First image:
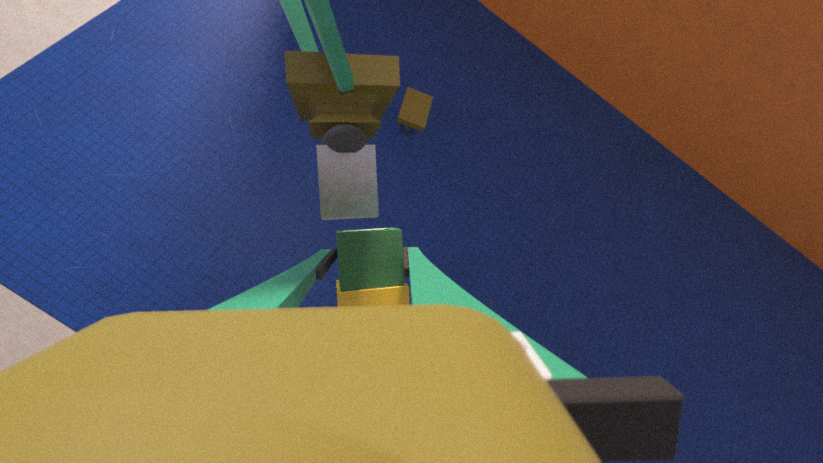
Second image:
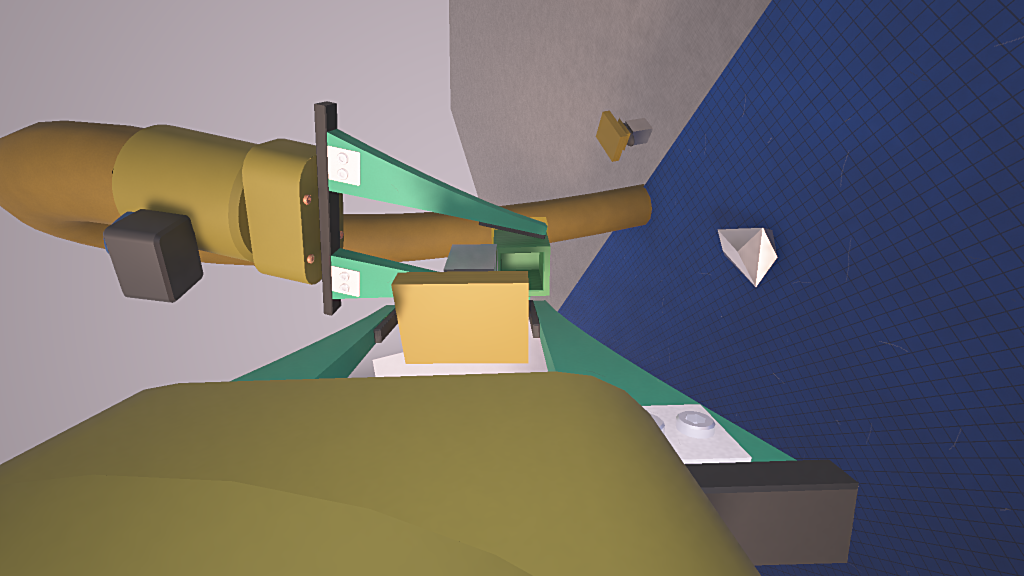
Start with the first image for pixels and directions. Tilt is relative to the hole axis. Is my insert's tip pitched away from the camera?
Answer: Yes.
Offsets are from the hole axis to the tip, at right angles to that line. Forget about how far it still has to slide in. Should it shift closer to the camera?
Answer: No
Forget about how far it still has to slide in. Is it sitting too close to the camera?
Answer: Yes
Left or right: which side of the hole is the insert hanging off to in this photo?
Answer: left
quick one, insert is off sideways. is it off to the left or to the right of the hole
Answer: to the left
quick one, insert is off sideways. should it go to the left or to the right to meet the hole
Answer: to the right
